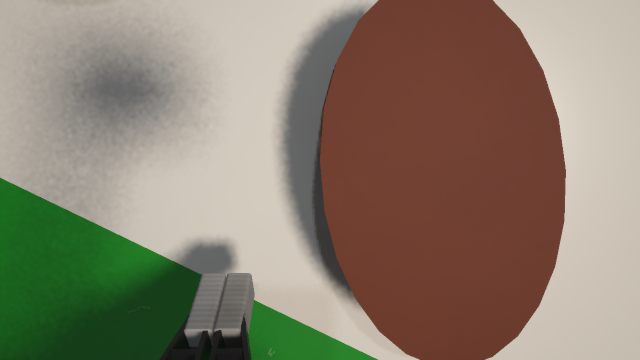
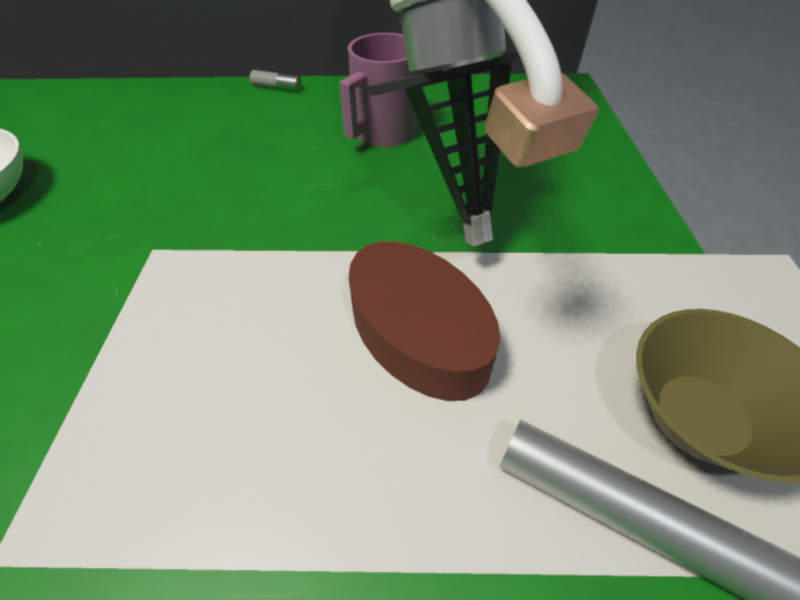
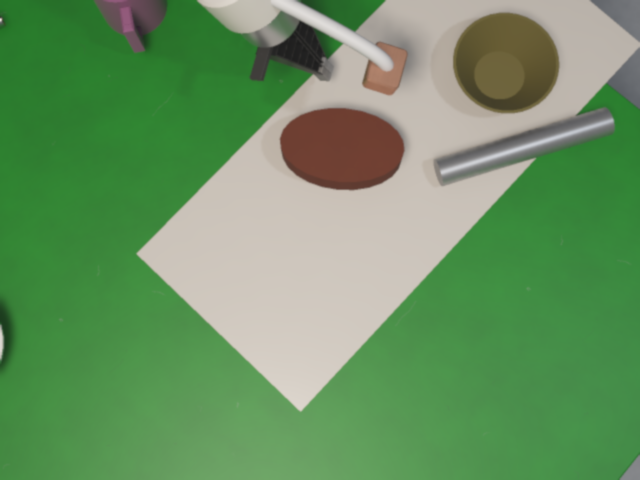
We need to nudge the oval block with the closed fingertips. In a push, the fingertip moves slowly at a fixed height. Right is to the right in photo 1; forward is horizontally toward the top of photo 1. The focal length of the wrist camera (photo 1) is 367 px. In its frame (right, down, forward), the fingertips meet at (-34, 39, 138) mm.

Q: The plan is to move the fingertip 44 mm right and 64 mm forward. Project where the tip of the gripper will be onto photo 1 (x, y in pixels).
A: (347, 111)

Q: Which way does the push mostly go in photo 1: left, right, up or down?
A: up

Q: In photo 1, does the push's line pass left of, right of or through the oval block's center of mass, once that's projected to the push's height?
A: Left of it

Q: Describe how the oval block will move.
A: It slides, and turns clockwise by about 20° (seen from above).

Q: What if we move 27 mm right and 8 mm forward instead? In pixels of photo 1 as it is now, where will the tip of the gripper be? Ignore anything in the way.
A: (300, 264)

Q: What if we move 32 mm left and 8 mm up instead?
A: (132, 294)

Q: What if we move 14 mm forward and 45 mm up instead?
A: (184, 312)

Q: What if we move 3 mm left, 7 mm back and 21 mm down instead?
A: (234, 278)

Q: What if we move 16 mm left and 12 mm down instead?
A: (196, 269)
